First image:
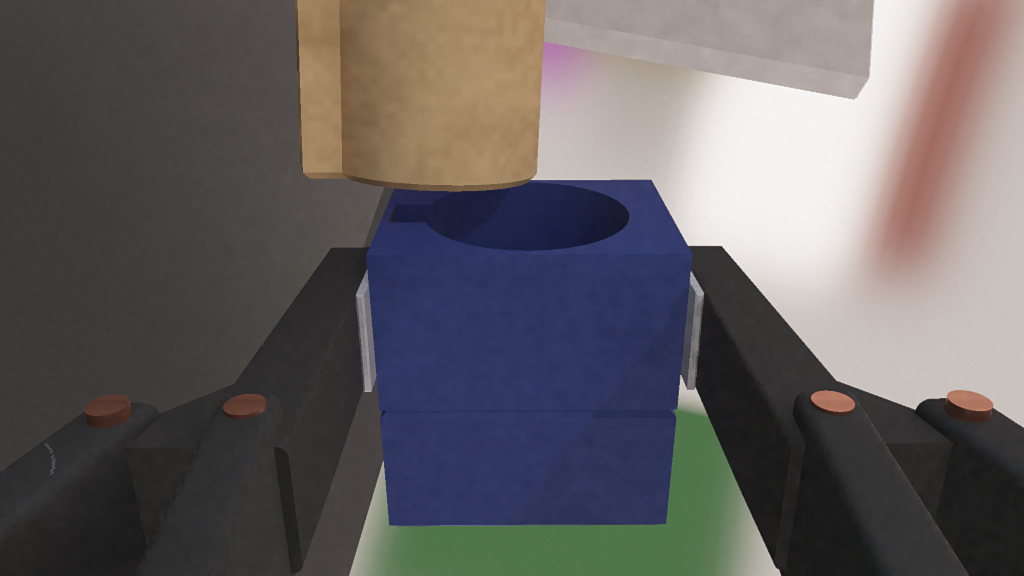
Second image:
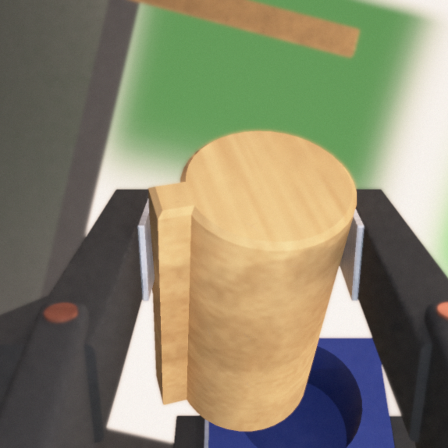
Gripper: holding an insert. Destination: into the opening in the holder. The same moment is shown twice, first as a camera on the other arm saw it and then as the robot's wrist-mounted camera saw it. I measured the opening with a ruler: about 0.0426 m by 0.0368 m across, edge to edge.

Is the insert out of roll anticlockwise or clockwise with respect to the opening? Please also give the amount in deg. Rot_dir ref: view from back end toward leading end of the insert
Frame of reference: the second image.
anticlockwise, 16°

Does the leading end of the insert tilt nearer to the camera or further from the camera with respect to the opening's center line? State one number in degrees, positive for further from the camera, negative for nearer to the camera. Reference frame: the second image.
-8

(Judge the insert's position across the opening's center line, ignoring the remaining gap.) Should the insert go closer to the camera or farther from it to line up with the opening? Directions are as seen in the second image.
Closer

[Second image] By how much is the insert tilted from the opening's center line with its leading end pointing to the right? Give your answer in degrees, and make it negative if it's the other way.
-1
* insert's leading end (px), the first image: [437, 174]
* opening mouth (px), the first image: [526, 212]
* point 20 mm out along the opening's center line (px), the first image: [527, 101]
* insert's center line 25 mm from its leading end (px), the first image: [439, 32]
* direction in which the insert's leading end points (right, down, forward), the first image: [-0.04, 0.96, 0.29]
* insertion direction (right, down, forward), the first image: [0.00, 0.91, 0.42]
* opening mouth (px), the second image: [298, 399]
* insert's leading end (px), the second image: [242, 373]
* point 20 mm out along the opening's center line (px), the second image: [306, 371]
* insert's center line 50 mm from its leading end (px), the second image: [258, 256]
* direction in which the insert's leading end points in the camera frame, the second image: [-0.07, 0.71, 0.70]
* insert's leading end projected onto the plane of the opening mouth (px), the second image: [241, 380]
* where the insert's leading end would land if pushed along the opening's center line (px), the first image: [438, 202]

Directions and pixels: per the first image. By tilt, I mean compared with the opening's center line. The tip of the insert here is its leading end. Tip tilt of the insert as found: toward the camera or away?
As found, the tip is tilted 8° toward the camera.

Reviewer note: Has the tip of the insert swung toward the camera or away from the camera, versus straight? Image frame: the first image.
The tip has swung 8° toward the camera.
